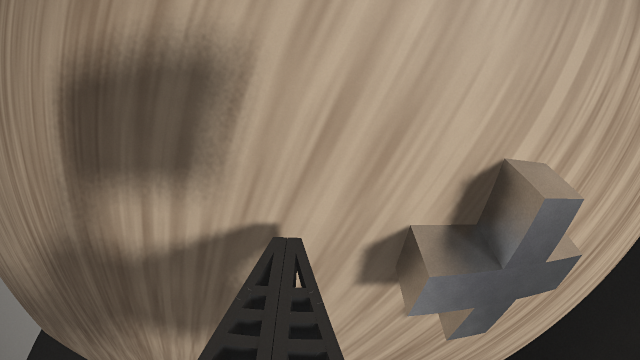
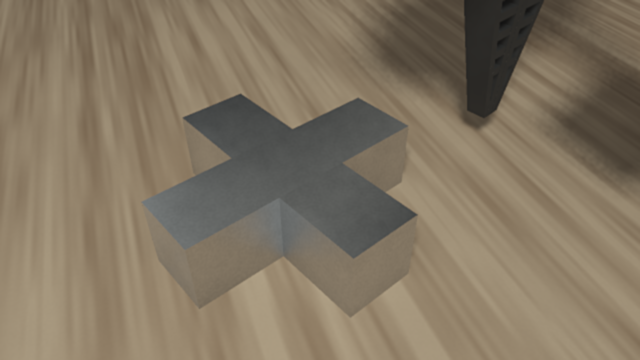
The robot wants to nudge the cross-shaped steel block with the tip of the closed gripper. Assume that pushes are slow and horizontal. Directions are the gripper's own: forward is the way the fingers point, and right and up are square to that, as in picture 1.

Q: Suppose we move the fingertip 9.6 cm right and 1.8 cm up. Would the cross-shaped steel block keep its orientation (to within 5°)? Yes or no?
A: No

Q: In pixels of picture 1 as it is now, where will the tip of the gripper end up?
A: (550, 199)

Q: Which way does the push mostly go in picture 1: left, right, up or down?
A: right
